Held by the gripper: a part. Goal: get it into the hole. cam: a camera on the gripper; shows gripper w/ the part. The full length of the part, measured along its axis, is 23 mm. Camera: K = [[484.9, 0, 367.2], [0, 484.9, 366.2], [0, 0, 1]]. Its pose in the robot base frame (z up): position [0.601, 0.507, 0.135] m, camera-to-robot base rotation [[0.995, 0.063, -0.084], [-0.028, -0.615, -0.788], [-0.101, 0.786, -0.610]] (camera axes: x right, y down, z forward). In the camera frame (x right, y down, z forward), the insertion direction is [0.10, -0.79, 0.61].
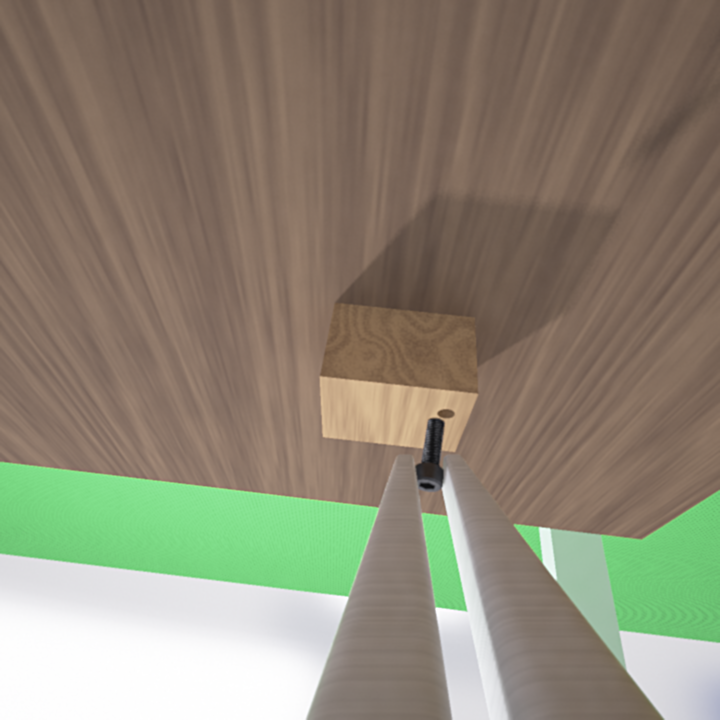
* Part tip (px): (436, 421)
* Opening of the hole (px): (446, 413)
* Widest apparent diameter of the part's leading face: 18 px
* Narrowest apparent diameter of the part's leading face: 9 px
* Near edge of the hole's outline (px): (446, 408)
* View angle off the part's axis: 58 deg
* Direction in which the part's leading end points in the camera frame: [0.21, -0.77, 0.60]
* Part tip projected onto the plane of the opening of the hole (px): (436, 390)
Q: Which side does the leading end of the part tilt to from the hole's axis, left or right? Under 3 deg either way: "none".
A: Right
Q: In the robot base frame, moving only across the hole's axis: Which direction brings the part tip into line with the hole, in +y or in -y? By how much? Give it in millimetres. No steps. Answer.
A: -y, 14.7 mm
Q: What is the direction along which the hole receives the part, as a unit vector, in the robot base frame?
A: [0.00, 0.00, -1.00]
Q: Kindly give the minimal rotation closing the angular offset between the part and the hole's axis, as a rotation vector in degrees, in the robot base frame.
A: [0, 6, 0]
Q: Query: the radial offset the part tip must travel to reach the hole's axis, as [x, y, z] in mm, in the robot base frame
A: [4.6, -14.7, 0.0]
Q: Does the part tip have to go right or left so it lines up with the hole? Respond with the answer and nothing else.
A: Right
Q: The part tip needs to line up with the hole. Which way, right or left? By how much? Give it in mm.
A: Right, 3.3 mm
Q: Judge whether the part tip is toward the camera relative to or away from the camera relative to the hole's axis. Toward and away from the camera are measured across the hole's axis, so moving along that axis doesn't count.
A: Toward
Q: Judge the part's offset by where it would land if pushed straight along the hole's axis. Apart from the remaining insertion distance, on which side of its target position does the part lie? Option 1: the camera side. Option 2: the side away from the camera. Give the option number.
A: 1
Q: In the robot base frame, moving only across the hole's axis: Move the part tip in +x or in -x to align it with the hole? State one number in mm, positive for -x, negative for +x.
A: -4.6
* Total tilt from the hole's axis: 6 deg
